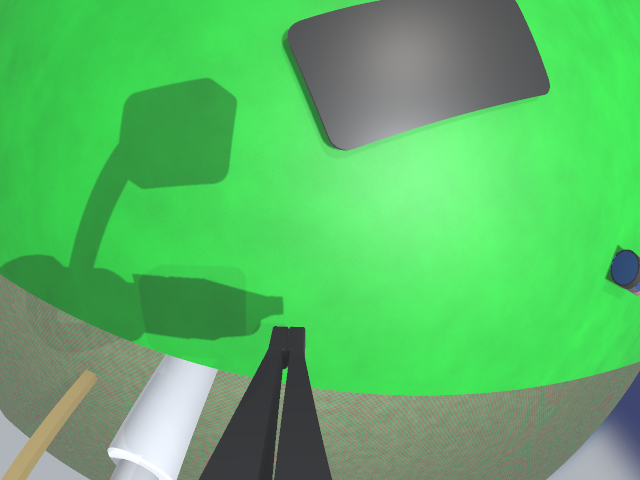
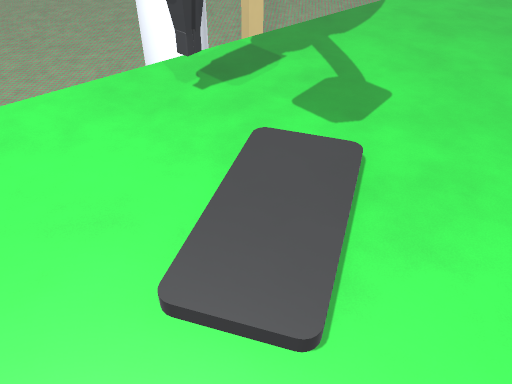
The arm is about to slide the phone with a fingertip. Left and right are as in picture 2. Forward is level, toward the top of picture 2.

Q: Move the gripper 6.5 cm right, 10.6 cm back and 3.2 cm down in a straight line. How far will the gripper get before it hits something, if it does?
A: About 8.7 cm
